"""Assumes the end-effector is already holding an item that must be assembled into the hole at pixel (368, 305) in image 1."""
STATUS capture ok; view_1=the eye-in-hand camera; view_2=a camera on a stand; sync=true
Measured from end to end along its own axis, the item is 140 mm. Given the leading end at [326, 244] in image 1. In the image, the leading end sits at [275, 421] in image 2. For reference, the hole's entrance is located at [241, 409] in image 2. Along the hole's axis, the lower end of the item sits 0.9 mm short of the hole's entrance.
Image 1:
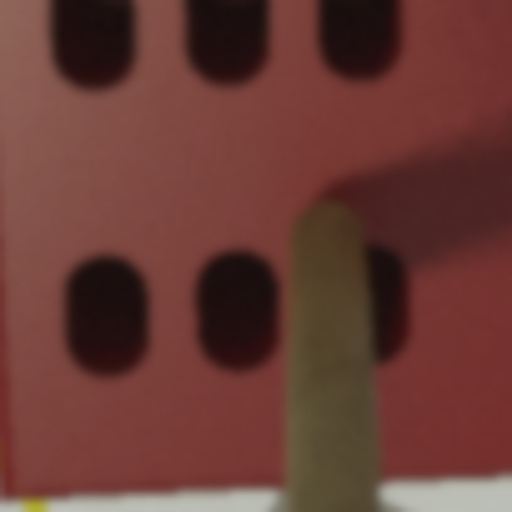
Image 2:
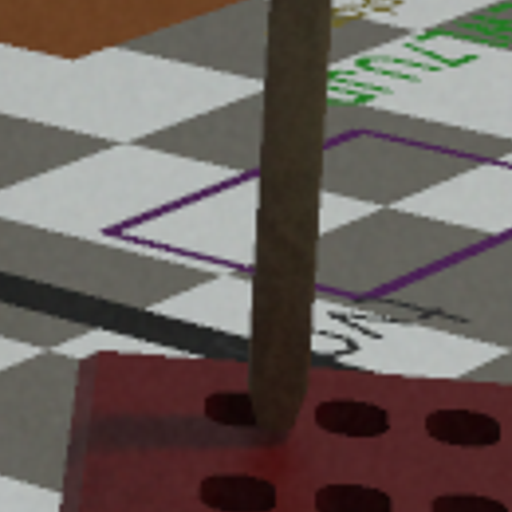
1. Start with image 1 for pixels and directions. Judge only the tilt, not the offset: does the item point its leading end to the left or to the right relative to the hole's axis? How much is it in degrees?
0 degrees
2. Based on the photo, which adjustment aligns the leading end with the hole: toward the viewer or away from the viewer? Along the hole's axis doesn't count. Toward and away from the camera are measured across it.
Away
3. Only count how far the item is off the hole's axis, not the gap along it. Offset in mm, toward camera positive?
5.1 mm
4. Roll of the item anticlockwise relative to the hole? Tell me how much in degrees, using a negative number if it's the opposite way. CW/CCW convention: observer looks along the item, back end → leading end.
0
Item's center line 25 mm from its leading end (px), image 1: [329, 345]
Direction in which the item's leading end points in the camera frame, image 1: [-0.10, -0.18, 0.98]
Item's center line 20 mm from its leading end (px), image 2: [288, 202]
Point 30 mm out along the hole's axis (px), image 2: [260, 84]
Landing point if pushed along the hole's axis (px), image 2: [274, 431]
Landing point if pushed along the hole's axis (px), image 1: [326, 241]
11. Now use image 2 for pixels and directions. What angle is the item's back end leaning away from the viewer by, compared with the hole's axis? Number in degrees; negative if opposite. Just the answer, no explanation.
0
